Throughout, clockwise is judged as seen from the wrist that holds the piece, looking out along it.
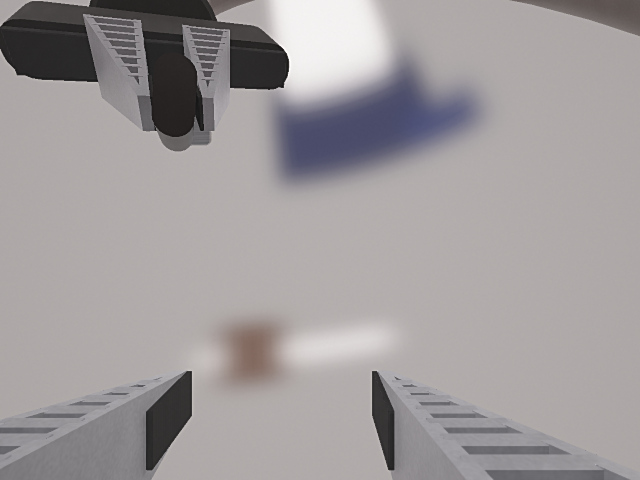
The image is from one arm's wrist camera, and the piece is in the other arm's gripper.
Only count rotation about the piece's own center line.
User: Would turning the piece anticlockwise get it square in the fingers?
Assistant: no
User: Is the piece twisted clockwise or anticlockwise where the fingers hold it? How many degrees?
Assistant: anticlockwise, 10.6°
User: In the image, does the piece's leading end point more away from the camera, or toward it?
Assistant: toward
